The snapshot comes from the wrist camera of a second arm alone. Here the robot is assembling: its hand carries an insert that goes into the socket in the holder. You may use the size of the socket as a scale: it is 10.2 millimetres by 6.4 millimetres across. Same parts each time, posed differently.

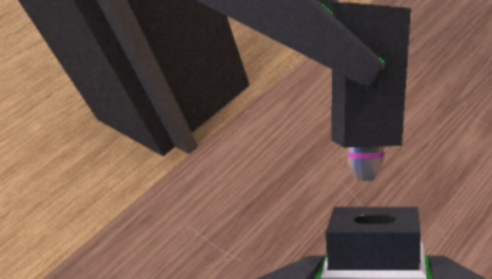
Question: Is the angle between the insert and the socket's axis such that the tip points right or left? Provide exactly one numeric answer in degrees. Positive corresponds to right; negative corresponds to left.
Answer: -4

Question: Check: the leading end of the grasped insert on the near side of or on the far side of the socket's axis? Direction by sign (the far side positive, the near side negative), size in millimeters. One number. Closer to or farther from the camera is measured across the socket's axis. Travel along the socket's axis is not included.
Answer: 0.8
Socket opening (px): (374, 218)
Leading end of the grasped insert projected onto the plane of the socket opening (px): (366, 217)
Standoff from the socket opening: 9.7 mm

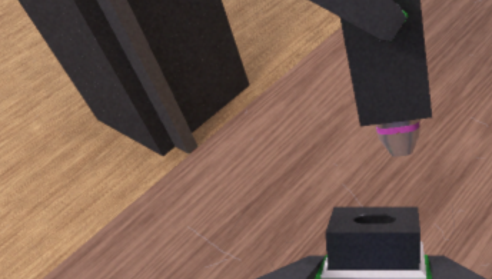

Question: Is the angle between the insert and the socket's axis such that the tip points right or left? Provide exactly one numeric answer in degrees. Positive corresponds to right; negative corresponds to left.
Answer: 8

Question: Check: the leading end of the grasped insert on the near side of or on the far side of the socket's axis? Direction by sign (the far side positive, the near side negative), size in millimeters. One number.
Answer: -10.7
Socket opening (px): (374, 218)
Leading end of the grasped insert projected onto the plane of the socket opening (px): (401, 235)
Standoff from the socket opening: 18.6 mm

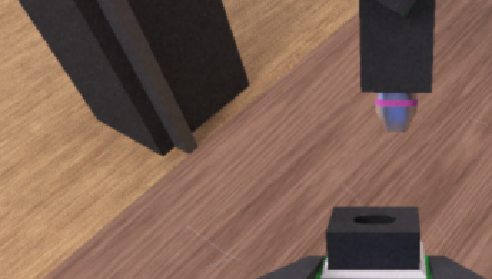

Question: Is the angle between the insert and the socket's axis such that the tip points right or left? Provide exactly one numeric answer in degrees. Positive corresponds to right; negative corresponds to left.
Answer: -1

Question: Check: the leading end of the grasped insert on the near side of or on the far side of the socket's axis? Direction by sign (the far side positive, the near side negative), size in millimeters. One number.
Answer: -6.6
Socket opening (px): (374, 218)
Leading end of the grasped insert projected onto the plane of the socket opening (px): (396, 228)
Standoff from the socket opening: 22.6 mm

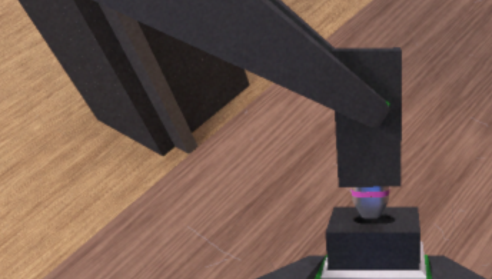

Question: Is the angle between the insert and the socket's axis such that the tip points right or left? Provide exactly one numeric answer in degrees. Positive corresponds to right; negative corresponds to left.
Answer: 0

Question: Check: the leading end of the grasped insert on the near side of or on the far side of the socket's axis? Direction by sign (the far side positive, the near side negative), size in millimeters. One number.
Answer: -1.4
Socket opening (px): (374, 218)
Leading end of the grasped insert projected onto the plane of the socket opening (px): (371, 220)
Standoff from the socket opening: 1.3 mm

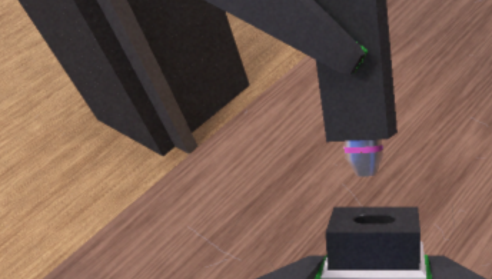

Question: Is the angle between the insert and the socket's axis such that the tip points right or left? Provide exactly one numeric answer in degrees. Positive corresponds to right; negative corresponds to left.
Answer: 5

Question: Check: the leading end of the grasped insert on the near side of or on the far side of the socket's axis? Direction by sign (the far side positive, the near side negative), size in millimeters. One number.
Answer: -1.9
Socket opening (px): (374, 218)
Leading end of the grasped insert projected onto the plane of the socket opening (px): (367, 221)
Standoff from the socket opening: 11.5 mm

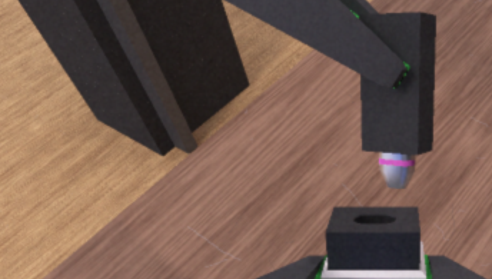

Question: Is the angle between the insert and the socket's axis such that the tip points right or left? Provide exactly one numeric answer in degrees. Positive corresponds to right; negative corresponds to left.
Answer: 0

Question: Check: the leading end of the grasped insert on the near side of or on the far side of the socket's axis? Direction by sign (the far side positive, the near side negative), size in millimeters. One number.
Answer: 0.0
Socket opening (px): (374, 218)
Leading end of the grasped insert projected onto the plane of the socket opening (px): (397, 218)
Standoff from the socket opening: 7.9 mm

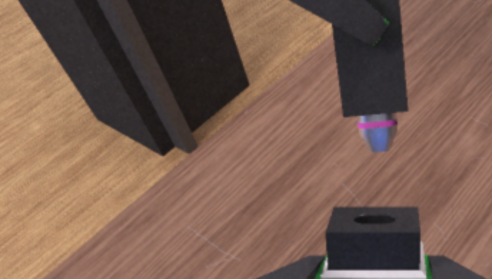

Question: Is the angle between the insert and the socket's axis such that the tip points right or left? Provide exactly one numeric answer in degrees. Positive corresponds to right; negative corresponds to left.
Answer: 5

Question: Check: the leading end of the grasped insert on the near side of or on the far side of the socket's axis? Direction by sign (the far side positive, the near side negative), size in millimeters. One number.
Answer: -0.1
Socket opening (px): (374, 218)
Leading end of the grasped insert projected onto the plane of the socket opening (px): (381, 218)
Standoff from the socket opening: 16.7 mm

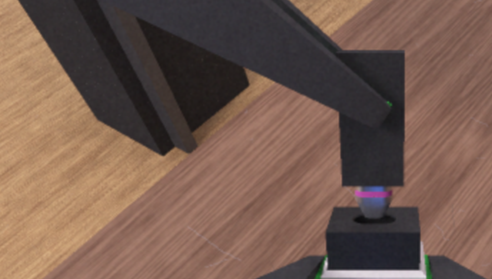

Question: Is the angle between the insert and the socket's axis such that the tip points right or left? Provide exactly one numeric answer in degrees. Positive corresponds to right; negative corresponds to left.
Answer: 0

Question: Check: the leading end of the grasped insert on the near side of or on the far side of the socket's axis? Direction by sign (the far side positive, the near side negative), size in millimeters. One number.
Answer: 0.0
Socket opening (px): (374, 218)
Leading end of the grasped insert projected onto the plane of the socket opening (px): (374, 218)
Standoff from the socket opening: 0.7 mm
